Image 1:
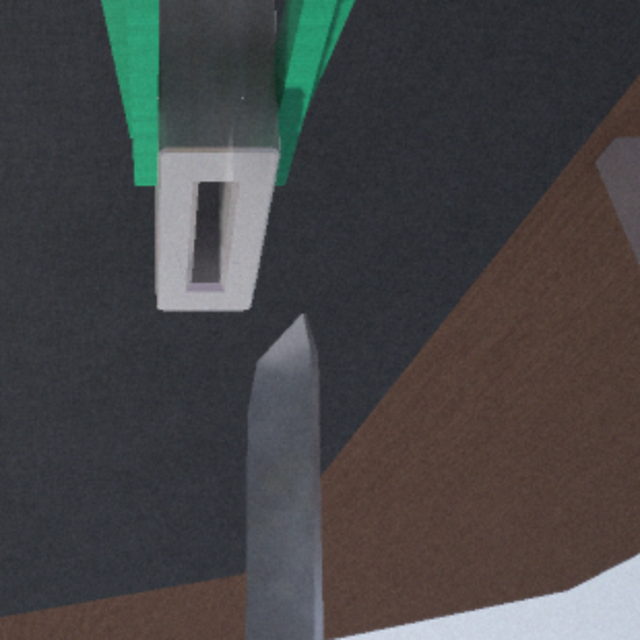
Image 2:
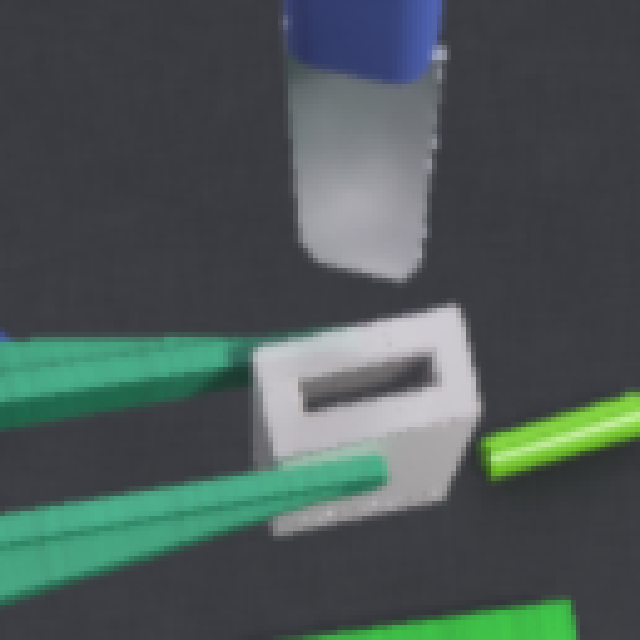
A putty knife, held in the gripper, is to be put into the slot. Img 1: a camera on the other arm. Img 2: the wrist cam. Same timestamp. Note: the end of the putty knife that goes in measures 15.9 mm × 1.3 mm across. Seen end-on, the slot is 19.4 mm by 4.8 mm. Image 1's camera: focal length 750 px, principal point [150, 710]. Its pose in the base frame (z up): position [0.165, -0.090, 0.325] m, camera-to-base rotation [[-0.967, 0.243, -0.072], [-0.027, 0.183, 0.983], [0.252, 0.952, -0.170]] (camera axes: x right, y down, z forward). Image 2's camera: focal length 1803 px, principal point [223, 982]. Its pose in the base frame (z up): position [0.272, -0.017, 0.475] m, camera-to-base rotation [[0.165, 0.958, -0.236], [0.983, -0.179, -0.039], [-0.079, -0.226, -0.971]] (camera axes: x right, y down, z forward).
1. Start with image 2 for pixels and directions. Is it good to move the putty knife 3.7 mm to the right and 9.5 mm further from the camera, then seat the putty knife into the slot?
No. That move goes the wrong way. Swing the putty knife's tail end 3 degrees to the right and 3 degrees further from the camera, pivoting on its leading end. Turn it 25 degrees anticlockwise, as seen from its tail end. Move the putty knife 3.7 mm to the right and 9.5 mm nearer to the camera. Then guide it straight in.
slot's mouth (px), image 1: [210, 241]
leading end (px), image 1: [280, 339]
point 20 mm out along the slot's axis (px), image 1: [212, 361]
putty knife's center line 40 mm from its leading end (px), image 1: [281, 591]
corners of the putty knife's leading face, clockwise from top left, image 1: [302, 312], [306, 314], [260, 363], [256, 362]
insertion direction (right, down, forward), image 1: [0.00, -0.99, 0.16]
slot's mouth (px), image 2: [366, 381]
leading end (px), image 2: [360, 268]
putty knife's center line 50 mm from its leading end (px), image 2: [361, 117]
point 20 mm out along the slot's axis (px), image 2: [376, 333]
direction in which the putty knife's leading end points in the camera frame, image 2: [0.07, -0.07, 1.00]
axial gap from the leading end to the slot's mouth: 16.3 mm
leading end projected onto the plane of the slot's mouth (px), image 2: [353, 311]
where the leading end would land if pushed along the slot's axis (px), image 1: [277, 242]
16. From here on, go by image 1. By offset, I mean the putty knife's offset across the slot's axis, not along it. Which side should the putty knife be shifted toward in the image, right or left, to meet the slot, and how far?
Left, 10.1 mm
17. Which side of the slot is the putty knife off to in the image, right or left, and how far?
Right, 10.1 mm
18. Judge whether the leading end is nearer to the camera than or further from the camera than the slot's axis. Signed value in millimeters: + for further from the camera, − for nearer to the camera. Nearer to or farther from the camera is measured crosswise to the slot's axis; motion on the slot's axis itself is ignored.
1.6
